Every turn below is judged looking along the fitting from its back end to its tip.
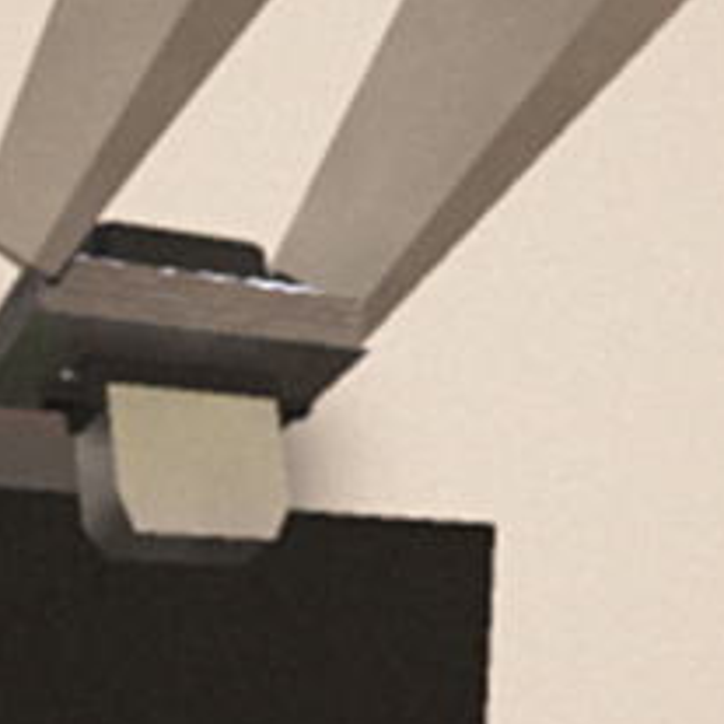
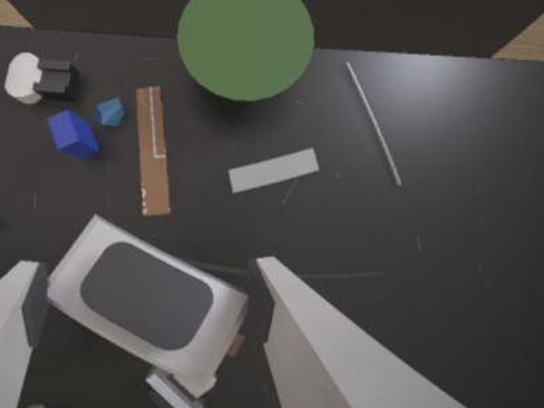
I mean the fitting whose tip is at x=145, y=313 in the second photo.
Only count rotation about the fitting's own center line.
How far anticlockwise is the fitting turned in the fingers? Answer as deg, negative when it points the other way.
-31.1
